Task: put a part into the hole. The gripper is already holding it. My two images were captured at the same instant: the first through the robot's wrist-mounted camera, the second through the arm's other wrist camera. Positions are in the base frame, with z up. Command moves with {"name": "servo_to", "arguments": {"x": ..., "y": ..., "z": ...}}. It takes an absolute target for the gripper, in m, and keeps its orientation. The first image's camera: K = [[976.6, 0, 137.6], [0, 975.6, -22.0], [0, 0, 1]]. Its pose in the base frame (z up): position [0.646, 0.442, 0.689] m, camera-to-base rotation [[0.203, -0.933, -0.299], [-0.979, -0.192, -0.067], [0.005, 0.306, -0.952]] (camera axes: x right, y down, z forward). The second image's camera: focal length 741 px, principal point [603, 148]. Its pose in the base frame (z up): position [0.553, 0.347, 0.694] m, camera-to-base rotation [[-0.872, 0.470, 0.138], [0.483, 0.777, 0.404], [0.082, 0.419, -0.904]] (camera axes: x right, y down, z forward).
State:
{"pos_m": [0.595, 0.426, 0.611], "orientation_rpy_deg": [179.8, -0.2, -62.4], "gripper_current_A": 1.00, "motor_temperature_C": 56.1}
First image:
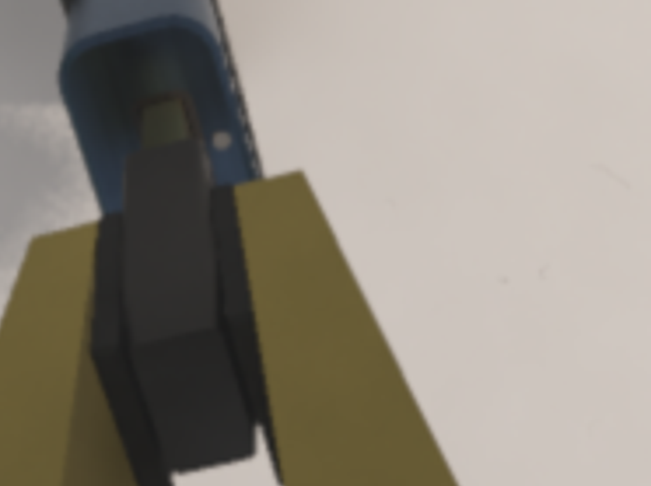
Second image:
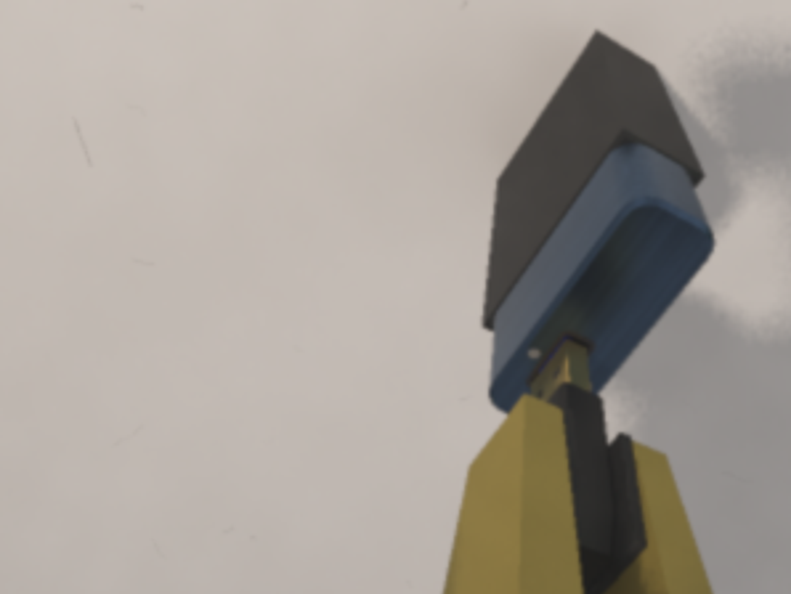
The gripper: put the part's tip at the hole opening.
{"name": "servo_to", "arguments": {"x": 0.595, "y": 0.426, "z": 0.611}}
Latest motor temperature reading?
56.1 C
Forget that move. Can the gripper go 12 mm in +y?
{"name": "servo_to", "arguments": {"x": 0.595, "y": 0.438, "z": 0.611}}
